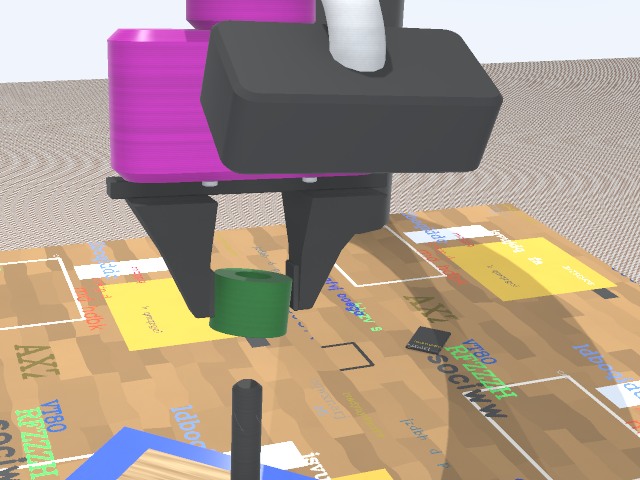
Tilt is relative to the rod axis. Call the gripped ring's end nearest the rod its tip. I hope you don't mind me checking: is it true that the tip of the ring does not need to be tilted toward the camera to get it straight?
Yes
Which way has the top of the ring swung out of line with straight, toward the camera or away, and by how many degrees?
Away from the camera, 14°
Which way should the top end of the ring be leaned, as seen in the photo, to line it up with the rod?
Left
